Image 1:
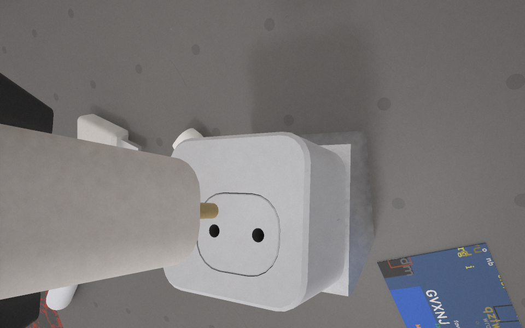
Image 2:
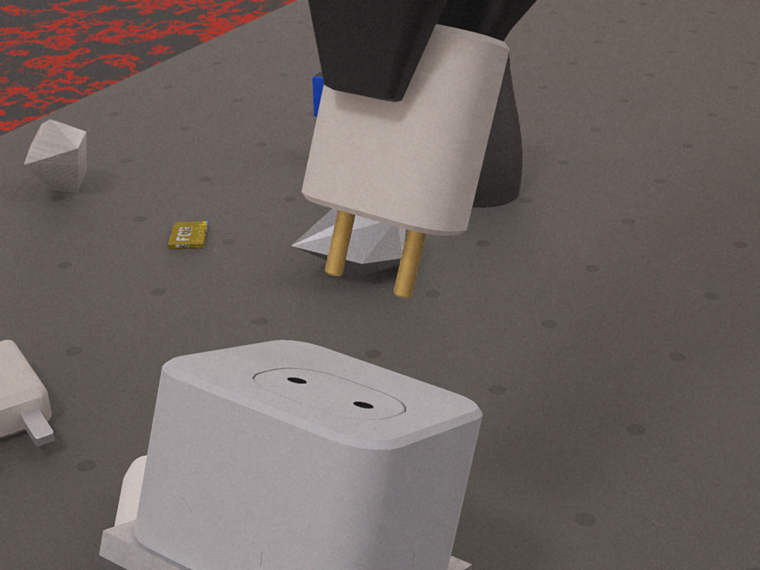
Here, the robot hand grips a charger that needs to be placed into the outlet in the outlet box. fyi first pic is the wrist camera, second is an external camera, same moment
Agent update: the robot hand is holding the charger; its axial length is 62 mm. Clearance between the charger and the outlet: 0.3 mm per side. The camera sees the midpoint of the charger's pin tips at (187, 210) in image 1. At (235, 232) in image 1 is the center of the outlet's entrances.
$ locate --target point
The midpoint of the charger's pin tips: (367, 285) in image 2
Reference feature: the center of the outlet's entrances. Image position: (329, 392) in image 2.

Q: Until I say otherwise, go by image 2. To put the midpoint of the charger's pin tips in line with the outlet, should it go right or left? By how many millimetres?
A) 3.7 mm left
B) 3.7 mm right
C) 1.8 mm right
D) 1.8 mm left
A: A
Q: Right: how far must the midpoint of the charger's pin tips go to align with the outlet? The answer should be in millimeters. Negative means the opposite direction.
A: -3.7
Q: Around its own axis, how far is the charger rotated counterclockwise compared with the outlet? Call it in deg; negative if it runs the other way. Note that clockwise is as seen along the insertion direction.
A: 3
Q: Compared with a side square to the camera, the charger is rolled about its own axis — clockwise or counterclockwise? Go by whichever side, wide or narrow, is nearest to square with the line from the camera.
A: clockwise
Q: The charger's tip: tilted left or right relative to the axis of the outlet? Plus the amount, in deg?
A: 1° left
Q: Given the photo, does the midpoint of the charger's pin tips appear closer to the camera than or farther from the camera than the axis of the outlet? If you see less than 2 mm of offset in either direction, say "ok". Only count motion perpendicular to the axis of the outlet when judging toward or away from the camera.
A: farther
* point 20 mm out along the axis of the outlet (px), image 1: (199, 236)
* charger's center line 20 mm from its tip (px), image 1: (133, 210)
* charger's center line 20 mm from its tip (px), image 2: (385, 203)
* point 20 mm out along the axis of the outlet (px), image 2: (346, 310)
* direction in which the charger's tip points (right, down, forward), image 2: [-0.22, 0.96, 0.18]
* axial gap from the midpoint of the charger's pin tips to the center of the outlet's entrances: 25.6 mm
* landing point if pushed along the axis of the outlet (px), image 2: (346, 387)
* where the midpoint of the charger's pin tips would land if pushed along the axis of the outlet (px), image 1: (235, 210)
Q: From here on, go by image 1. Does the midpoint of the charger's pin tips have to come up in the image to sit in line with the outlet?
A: no
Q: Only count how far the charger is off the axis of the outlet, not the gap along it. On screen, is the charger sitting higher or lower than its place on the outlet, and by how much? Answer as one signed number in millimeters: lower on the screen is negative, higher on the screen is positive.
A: +8.0 mm
